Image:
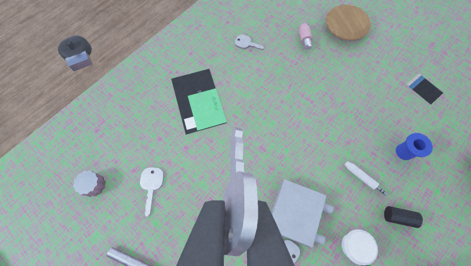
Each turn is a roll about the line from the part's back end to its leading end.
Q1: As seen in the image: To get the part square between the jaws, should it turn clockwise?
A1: no
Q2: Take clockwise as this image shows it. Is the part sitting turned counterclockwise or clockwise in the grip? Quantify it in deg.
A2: clockwise, 19°
